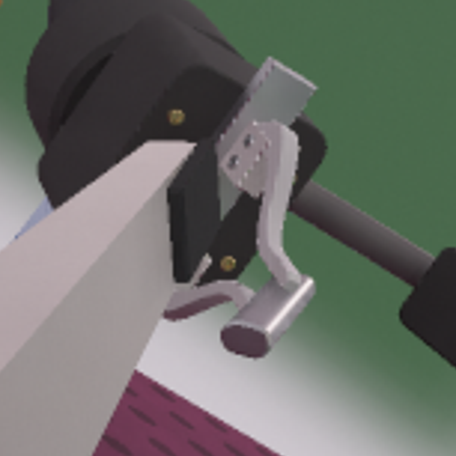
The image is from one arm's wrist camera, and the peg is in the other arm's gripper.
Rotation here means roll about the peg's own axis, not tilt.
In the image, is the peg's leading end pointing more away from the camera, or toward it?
toward
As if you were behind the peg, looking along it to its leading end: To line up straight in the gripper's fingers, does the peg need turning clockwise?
no
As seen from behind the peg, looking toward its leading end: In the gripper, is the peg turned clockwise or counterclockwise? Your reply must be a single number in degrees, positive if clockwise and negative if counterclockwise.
21.1
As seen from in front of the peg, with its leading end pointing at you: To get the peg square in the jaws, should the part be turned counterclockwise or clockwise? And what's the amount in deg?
21.1° clockwise
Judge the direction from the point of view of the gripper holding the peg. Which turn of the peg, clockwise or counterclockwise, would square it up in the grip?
counterclockwise
